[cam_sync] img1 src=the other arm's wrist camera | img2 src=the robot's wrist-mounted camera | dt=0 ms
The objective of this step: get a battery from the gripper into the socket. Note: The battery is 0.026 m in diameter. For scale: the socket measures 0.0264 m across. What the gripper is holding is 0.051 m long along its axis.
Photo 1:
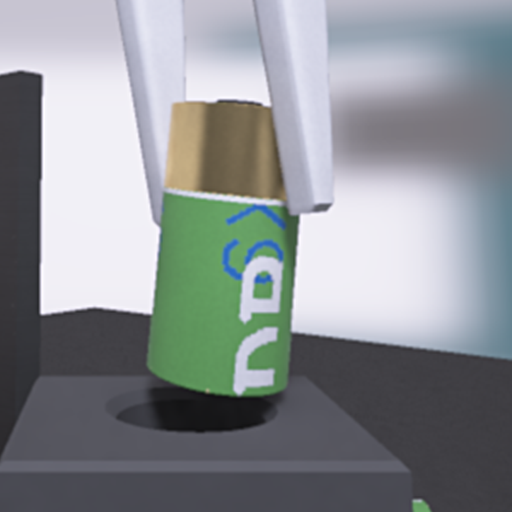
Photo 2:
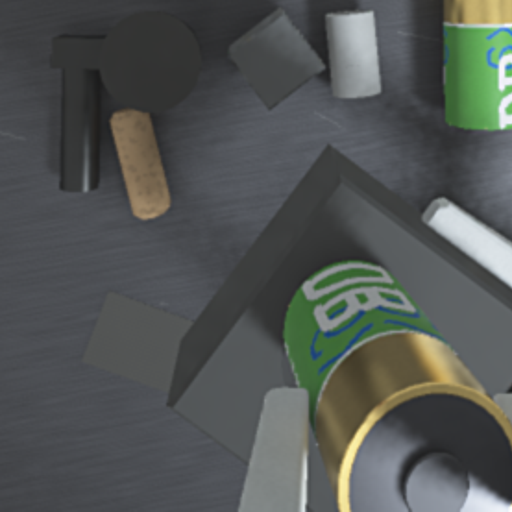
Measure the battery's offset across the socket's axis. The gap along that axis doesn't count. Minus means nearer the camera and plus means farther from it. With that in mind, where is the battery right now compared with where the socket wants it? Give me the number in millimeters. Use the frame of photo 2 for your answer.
-9 mm
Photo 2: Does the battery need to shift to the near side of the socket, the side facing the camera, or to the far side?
far
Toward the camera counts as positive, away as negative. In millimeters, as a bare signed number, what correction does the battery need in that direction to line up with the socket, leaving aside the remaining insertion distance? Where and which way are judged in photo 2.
-9
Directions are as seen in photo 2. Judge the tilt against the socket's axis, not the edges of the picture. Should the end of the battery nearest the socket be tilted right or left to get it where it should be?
right
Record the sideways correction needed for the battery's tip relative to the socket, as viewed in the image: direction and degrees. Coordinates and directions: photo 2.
Right, 7.0°
